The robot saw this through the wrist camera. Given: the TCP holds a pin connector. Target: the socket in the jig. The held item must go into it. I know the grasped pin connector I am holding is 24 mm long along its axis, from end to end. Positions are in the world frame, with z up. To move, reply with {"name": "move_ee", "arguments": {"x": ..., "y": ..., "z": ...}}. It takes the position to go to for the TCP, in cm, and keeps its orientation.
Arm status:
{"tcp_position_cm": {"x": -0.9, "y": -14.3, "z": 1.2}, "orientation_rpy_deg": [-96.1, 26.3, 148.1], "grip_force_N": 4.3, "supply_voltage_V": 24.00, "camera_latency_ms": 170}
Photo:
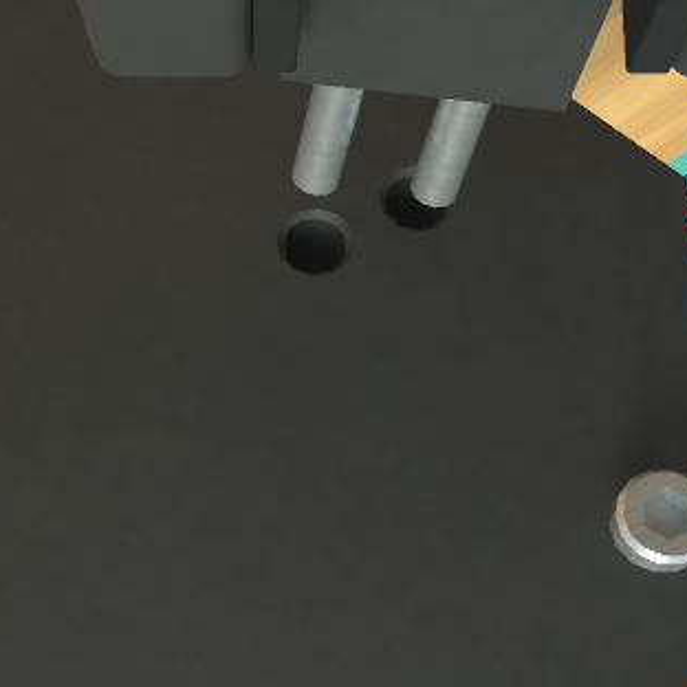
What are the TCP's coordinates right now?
{"x": -0.9, "y": -14.3, "z": 1.2}
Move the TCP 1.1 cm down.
{"name": "move_ee", "arguments": {"x": -0.9, "y": -14.3, "z": 0.1}}
